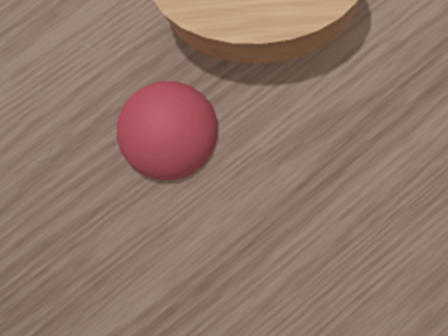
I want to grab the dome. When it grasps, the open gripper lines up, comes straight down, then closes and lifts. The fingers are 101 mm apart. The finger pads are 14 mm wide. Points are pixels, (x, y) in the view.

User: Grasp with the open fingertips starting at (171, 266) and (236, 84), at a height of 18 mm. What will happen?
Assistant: The fingers miss it, and close on air.
